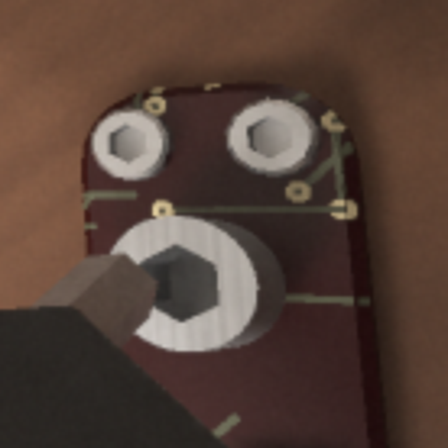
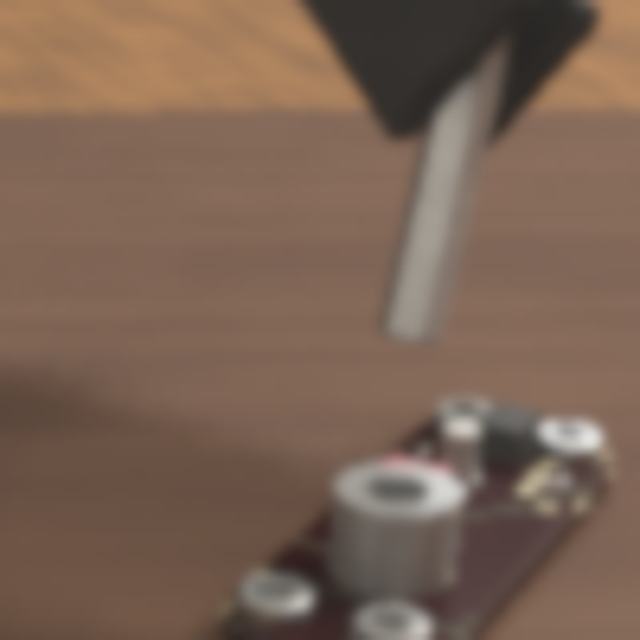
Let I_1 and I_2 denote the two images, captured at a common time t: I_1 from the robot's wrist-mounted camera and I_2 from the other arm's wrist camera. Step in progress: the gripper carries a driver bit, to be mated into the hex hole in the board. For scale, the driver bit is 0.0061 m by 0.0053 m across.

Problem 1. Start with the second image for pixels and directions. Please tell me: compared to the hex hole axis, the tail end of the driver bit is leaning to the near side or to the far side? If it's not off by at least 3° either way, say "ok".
Far side
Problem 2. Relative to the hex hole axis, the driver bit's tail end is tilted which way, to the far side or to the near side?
Far side
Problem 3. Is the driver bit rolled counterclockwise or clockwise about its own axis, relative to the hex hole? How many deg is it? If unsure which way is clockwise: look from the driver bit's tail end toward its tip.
21° clockwise
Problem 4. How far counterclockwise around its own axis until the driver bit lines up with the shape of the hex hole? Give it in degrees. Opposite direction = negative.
21
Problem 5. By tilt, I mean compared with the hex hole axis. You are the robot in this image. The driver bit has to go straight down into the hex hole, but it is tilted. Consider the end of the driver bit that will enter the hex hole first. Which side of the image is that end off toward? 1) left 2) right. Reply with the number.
1
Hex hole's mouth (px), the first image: [178, 283]
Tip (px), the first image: [119, 284]
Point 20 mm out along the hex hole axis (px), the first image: [88, 284]
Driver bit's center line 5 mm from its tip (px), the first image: [94, 308]
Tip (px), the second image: [407, 340]
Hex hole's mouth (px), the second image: [398, 489]
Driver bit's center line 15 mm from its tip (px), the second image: [445, 178]
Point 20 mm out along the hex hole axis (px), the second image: [414, 286]
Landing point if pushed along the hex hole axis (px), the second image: [395, 488]
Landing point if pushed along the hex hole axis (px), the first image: [182, 283]
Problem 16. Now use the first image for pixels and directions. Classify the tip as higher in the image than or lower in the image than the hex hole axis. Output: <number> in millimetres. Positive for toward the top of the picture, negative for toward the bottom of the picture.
-0.1
